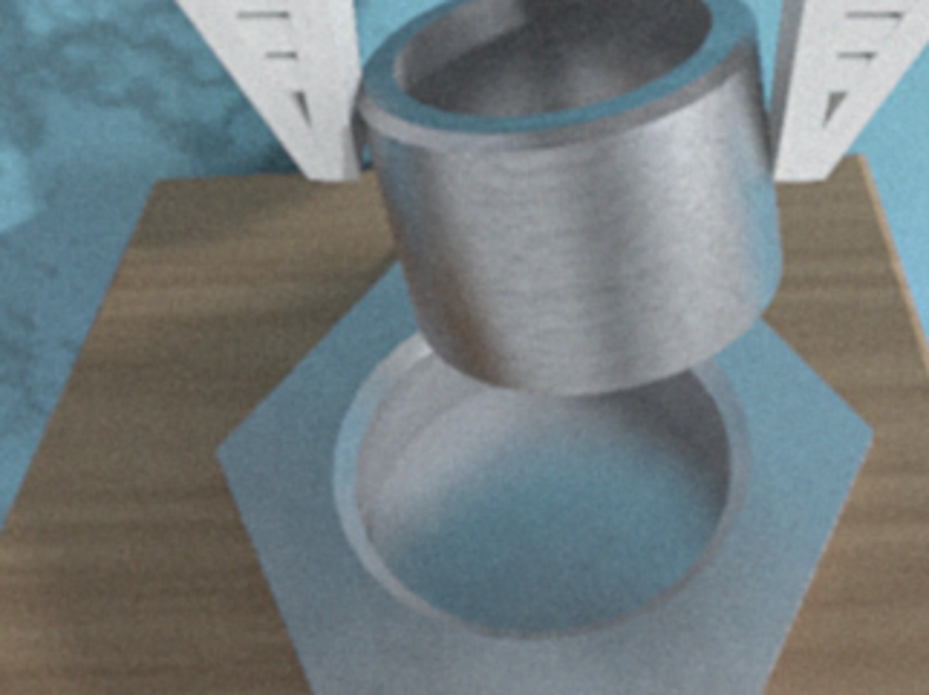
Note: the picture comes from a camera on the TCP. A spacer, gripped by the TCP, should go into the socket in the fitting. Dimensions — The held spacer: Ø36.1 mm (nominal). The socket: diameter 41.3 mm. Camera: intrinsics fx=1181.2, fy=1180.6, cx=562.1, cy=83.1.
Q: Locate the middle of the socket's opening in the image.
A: [541, 441]
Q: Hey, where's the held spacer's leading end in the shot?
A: [595, 267]
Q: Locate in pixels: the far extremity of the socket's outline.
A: [536, 304]
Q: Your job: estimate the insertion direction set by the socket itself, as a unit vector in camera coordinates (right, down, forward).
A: [0.05, 0.82, 0.57]
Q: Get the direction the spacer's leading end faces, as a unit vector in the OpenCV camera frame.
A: [0.17, 0.88, 0.44]
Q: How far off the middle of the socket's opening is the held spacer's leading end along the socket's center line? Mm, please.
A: 24.7 mm
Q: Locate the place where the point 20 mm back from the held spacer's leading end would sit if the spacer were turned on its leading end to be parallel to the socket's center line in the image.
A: [588, 102]
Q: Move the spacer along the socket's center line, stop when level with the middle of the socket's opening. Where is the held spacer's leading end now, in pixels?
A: [602, 431]
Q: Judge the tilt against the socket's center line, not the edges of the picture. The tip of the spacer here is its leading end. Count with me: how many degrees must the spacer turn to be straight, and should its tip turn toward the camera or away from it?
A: 9 degrees, away from the camera.
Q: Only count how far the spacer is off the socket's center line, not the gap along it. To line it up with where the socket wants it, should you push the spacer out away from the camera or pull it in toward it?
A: Pull in
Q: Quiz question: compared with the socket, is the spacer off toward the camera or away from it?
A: Away from it
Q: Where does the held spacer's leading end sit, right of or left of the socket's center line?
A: Right
